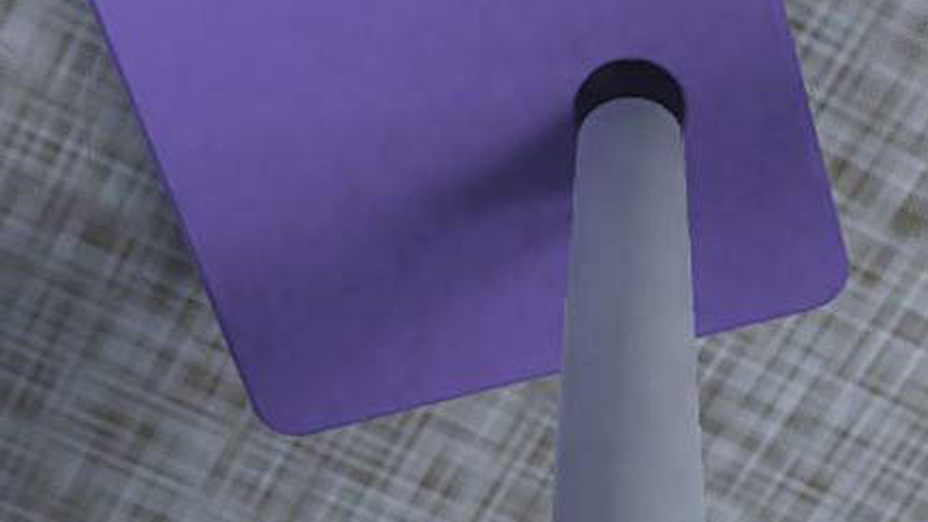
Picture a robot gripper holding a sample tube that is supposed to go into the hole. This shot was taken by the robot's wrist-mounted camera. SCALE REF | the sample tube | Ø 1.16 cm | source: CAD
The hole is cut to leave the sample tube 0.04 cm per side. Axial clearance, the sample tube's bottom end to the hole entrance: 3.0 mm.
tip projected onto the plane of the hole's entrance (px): [629, 129]
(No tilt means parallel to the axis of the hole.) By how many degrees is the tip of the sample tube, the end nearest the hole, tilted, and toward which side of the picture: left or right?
2° to the right
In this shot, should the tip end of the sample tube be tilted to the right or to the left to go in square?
It should be tilted to the left.
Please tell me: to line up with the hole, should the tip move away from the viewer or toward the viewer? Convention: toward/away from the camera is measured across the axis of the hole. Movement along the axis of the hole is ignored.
toward
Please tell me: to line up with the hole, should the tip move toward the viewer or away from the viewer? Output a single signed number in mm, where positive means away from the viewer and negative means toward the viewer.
-2
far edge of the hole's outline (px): [632, 162]
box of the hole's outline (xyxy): [574, 60, 684, 161]
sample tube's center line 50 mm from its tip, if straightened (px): [646, 411]
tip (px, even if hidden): [630, 140]
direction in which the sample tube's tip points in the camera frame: [-0.01, -0.38, 0.93]
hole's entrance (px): [629, 111]
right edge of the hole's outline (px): [685, 108]
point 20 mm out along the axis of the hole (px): [634, 195]
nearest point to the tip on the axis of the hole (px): [630, 123]
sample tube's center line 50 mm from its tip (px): [628, 445]
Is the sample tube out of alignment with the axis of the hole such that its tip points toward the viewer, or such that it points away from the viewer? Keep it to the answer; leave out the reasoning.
toward
